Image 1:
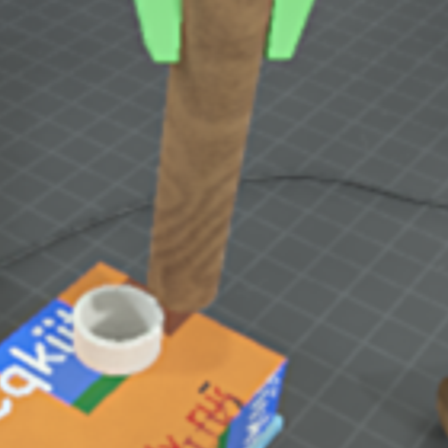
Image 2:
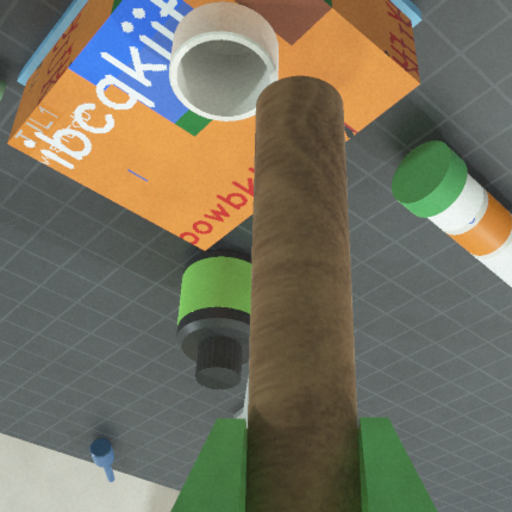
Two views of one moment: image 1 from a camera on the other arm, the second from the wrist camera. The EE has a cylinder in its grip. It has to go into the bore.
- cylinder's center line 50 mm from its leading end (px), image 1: (205, 130)
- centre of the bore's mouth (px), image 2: (223, 80)
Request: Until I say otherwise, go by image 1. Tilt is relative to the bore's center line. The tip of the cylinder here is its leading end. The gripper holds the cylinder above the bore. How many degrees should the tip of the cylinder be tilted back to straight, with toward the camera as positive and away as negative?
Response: +7°
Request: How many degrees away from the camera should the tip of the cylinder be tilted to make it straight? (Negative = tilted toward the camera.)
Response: -7°
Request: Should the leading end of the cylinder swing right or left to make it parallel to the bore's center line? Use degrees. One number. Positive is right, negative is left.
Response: +1
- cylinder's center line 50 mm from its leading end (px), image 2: (301, 327)
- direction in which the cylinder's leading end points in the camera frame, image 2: [0.00, -0.88, 0.47]
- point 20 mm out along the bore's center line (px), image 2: (217, 145)
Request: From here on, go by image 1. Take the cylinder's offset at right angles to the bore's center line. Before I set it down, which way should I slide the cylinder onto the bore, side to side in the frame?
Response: Left
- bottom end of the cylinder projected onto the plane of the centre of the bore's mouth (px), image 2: (299, 79)
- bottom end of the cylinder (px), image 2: (299, 108)
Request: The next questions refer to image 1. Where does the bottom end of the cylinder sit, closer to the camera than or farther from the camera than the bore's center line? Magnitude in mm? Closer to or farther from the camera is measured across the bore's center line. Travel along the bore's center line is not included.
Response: farther, 3 mm
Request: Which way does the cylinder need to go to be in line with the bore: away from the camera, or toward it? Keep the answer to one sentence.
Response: It needs to go toward the camera.
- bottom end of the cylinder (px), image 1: (182, 284)
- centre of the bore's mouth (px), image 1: (117, 314)
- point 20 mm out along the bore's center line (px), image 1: (120, 255)
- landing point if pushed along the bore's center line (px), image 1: (179, 311)
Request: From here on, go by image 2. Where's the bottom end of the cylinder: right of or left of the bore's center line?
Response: right
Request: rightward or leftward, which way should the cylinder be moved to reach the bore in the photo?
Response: leftward
